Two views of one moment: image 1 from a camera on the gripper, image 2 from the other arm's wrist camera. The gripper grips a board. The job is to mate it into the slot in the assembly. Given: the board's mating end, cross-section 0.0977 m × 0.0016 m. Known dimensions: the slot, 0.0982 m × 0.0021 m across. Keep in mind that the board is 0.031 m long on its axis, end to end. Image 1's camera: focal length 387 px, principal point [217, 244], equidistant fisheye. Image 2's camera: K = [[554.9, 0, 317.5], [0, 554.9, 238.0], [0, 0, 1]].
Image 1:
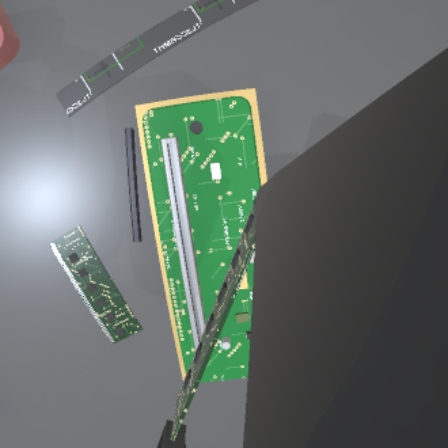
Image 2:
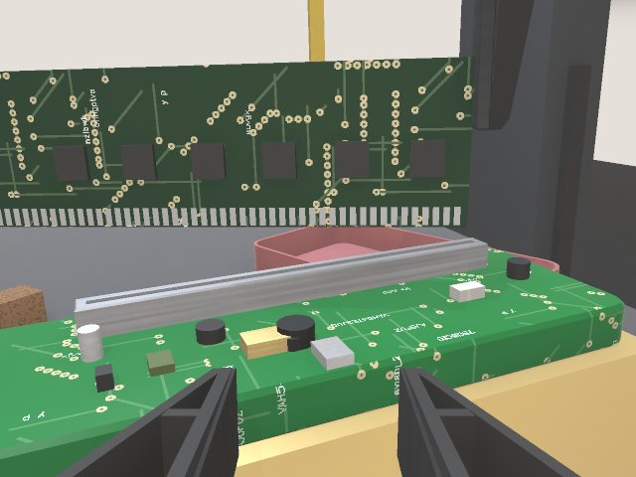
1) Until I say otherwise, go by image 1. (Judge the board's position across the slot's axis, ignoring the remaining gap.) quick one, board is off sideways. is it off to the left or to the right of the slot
to the right
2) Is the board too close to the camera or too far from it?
Too far
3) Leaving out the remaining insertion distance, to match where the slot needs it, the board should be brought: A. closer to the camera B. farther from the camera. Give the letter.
A
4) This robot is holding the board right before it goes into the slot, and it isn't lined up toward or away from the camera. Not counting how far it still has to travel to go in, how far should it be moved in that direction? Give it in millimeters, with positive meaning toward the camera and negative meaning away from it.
+17.9 mm
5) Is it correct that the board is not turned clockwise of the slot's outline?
No
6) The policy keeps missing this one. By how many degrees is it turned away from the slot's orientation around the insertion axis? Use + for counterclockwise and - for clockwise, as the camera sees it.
-27.8°
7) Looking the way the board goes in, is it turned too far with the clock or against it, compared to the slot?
With it
